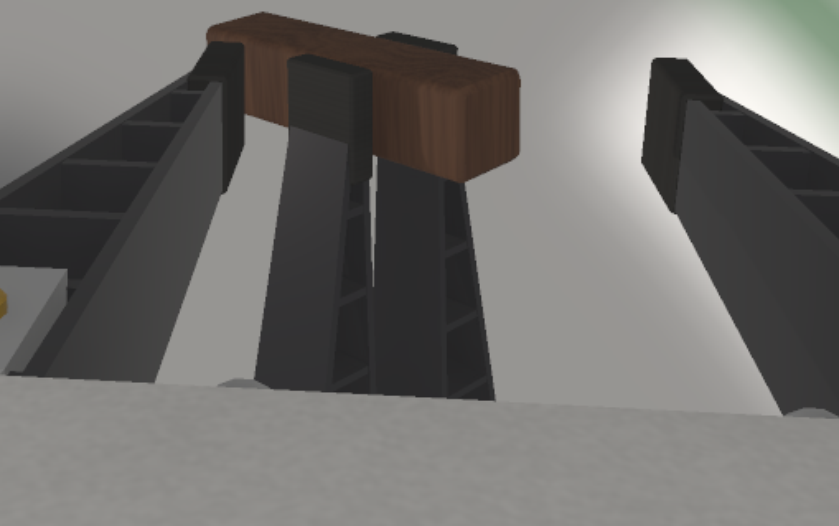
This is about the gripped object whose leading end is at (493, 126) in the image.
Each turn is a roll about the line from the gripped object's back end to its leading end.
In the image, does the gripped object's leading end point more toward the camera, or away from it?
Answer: Toward
